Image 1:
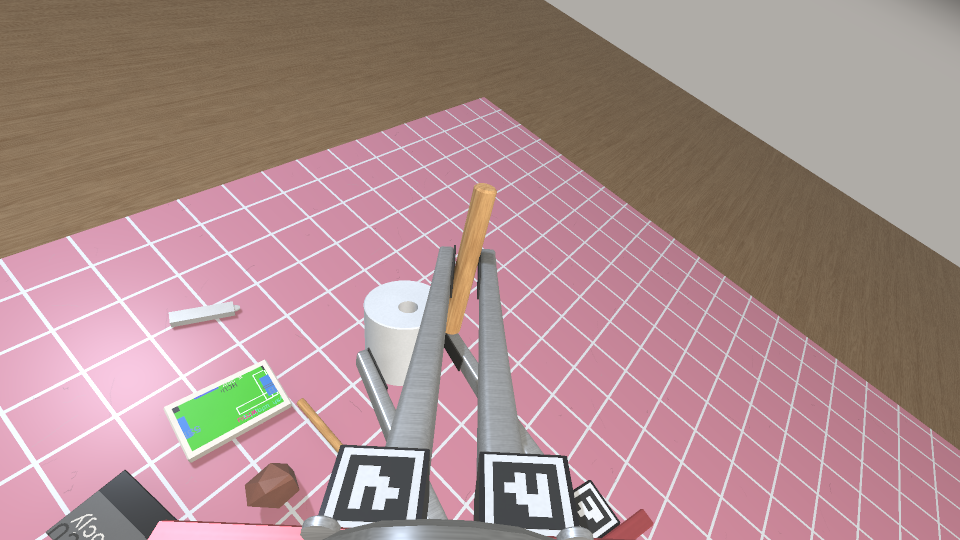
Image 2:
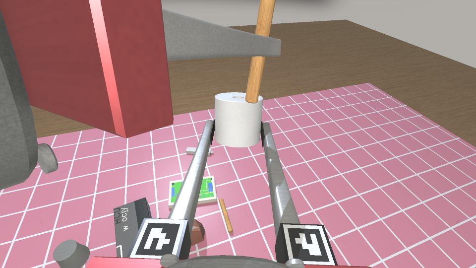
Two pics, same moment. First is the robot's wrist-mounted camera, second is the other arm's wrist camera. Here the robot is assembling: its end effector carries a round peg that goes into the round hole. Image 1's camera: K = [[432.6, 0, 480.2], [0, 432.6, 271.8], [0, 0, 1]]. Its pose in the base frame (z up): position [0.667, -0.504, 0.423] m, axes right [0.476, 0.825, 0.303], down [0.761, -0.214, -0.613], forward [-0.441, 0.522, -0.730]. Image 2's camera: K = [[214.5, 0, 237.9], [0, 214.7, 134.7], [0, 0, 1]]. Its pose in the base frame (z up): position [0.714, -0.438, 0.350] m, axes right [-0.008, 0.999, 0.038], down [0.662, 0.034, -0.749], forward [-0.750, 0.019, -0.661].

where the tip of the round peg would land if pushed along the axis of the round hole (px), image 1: [449, 332]

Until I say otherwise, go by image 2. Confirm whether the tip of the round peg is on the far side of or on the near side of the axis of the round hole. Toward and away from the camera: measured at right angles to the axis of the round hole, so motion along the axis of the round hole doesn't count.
near side

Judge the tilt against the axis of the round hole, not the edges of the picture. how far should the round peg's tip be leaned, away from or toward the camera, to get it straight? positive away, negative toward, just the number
-3°
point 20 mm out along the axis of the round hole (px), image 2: [239, 67]
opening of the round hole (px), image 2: [238, 97]
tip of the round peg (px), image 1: [450, 329]

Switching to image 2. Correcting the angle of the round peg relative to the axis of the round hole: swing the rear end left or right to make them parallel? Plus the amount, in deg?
6° left

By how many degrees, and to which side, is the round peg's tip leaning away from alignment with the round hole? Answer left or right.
6 degrees, left
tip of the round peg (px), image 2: [251, 101]
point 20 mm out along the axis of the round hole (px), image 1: [409, 267]
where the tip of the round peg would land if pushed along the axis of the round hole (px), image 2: [251, 104]
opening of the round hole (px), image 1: [408, 307]
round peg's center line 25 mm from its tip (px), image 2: [258, 59]
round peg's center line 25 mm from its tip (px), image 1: [463, 278]
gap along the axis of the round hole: 1.8 mm

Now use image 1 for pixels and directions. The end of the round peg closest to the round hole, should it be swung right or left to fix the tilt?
It should be swung right.

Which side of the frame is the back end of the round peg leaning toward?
Right
